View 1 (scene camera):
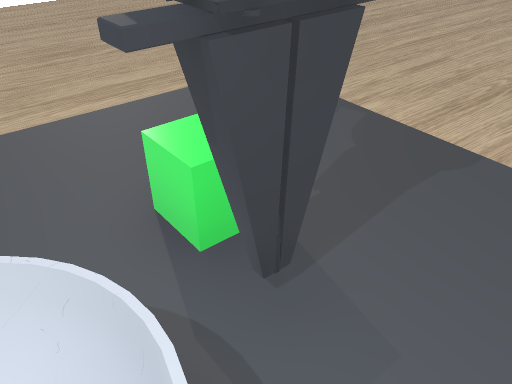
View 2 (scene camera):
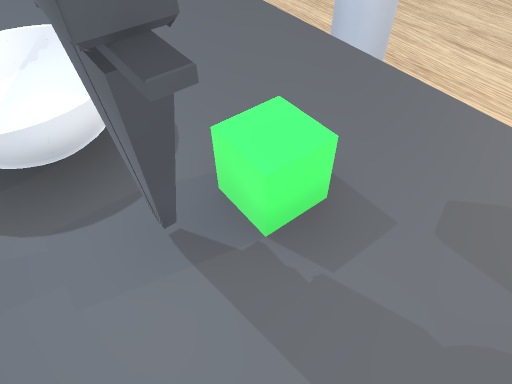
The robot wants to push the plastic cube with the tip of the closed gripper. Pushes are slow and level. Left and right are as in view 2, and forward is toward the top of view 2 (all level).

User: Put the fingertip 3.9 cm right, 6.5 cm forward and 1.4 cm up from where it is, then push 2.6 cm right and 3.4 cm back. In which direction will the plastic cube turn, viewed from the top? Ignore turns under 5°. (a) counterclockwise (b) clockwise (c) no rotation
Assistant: b
